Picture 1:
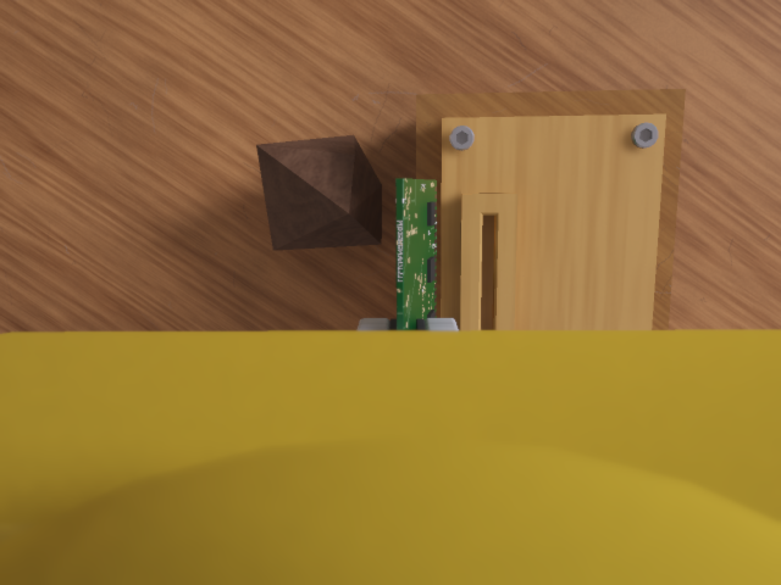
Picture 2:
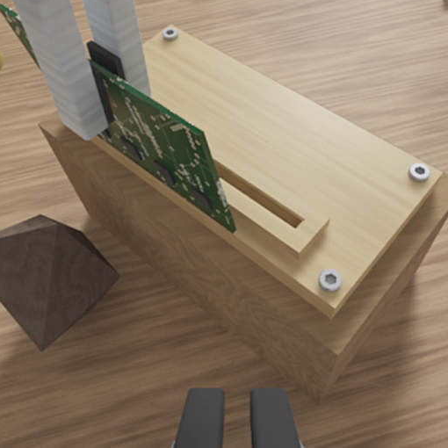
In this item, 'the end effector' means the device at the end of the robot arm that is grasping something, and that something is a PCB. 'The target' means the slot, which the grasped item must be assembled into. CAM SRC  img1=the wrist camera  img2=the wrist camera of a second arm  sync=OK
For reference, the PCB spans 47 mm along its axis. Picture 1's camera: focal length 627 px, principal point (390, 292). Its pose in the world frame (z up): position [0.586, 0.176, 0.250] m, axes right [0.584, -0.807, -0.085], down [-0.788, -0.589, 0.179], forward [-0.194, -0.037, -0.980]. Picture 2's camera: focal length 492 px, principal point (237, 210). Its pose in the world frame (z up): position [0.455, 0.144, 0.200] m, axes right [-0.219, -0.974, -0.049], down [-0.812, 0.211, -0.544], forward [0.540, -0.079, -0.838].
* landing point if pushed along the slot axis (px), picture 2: (149, 174)
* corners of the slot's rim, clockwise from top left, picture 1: (482, 215), (496, 215), (490, 470), (478, 470)
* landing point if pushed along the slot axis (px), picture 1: (433, 310)
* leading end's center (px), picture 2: (148, 169)
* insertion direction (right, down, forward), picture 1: [0.09, -0.18, 0.98]
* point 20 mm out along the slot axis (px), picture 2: (198, 117)
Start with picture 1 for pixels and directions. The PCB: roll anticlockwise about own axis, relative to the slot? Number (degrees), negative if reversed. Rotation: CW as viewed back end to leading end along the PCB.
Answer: 0
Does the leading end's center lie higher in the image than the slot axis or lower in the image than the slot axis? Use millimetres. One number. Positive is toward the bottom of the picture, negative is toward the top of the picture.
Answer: -10.4
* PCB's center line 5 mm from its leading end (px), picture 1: (430, 315)
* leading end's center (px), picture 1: (433, 312)
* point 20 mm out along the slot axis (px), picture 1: (492, 368)
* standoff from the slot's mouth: 2.3 mm
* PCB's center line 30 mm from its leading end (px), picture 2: (113, 107)
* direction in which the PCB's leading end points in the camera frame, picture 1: [0.21, -0.17, 0.96]
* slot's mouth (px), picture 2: (205, 161)
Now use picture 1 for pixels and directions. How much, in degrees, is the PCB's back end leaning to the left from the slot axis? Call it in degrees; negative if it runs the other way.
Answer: +7
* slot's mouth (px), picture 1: (486, 347)
